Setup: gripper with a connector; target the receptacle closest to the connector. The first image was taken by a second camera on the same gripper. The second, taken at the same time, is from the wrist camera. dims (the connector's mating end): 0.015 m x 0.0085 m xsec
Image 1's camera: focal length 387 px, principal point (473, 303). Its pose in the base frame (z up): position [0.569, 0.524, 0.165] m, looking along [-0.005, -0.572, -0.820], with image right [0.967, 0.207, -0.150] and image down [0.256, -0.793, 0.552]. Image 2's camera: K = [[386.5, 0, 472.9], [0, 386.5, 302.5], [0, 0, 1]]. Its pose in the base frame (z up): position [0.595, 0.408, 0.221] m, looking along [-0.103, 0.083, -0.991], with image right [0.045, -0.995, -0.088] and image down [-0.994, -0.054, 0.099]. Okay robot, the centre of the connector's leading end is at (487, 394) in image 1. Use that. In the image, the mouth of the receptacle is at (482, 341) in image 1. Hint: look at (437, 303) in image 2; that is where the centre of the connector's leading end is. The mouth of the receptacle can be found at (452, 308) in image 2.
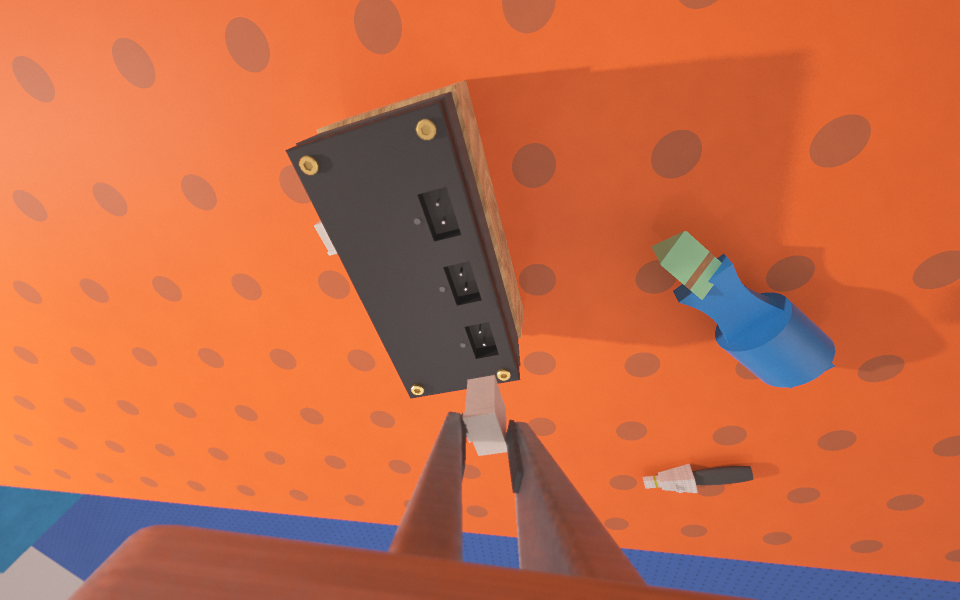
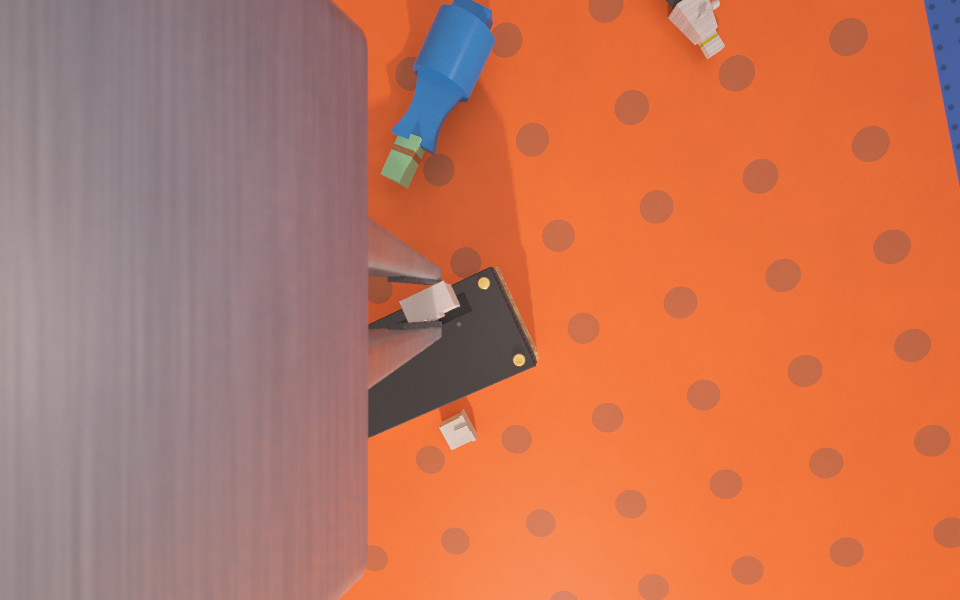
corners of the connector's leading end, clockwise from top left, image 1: (467, 379), (494, 374), (505, 408), (480, 412)
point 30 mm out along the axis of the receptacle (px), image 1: (479, 401)
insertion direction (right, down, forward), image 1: [0.05, -0.53, 0.84]
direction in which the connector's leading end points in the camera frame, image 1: [0.05, -0.53, 0.84]
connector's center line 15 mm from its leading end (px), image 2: (427, 303)
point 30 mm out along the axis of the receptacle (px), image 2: (436, 310)
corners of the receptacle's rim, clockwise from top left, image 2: (432, 306), (463, 291), (472, 310), (440, 325)
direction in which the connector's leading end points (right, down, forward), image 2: [0.13, 0.00, 0.99]
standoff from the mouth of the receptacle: 26.9 mm
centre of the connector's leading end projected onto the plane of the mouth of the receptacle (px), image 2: (451, 303)
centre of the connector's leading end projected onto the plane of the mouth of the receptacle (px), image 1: (488, 341)
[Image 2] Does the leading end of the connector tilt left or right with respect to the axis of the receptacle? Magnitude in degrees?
0 degrees
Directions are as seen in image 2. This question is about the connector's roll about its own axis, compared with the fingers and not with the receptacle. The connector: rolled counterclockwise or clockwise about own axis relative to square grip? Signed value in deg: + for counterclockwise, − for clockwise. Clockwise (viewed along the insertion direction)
25
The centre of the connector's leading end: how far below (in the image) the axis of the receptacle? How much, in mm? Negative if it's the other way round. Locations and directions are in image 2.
-2.4
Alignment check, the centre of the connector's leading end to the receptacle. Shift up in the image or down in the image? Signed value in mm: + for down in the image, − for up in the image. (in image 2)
2.4
